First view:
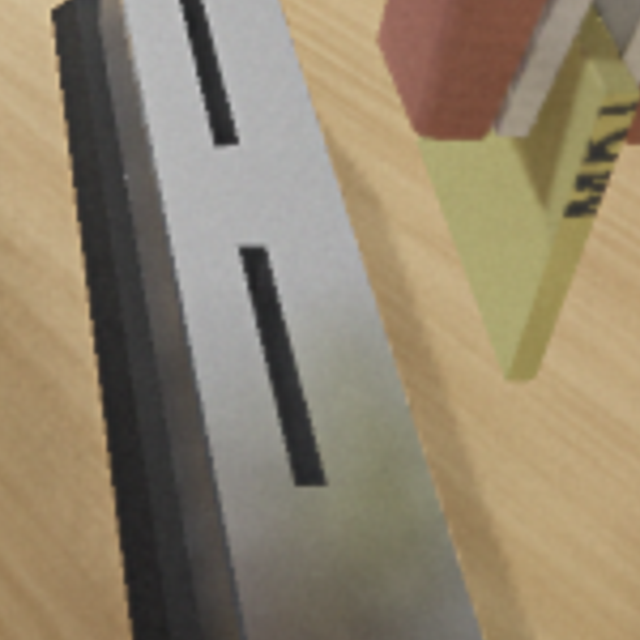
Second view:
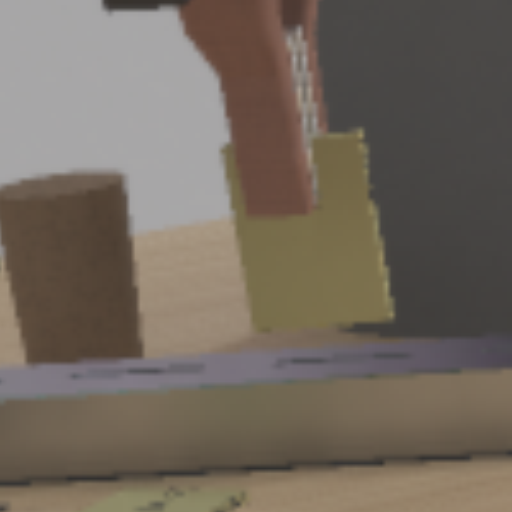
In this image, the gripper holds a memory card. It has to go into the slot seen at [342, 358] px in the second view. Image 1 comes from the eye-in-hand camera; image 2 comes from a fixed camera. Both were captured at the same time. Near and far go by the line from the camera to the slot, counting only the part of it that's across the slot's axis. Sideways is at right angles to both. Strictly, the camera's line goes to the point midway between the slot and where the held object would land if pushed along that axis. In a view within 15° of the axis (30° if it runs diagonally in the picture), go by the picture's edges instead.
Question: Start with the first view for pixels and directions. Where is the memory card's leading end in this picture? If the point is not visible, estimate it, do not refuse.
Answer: (470, 253)

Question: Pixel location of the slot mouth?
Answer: (279, 355)

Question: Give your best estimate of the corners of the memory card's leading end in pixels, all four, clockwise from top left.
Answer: (416, 144), (441, 142), (534, 381), (505, 383)

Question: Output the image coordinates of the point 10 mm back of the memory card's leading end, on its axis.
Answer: (492, 175)

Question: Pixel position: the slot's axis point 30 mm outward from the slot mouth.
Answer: (343, 113)

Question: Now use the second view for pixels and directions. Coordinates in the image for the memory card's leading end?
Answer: (323, 325)

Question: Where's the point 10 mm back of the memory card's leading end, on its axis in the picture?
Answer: (313, 267)

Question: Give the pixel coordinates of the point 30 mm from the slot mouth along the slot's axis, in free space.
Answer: (314, 192)

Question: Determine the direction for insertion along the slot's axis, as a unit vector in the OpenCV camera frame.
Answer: [0.11, 0.92, 0.38]

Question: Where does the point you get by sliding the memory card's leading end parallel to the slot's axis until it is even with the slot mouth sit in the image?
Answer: (334, 385)

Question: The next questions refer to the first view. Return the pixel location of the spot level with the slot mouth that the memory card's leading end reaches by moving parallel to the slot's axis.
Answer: (439, 331)

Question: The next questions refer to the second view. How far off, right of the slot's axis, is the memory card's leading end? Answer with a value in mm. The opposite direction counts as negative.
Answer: -2

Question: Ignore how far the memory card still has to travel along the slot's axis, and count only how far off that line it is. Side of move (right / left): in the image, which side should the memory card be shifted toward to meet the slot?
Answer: Right

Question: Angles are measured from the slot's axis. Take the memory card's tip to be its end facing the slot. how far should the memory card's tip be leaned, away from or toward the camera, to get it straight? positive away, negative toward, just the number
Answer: +5°

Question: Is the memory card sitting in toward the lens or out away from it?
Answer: in

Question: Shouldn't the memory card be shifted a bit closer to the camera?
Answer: No

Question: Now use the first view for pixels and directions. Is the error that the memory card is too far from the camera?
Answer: Yes

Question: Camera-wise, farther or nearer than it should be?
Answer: Farther
